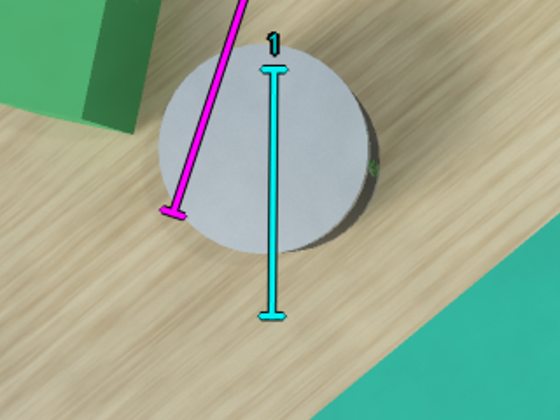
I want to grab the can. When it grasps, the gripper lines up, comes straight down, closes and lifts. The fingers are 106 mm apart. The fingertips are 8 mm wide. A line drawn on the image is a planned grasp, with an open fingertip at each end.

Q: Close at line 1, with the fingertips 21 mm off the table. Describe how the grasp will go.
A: A finger hits the can on the way in.
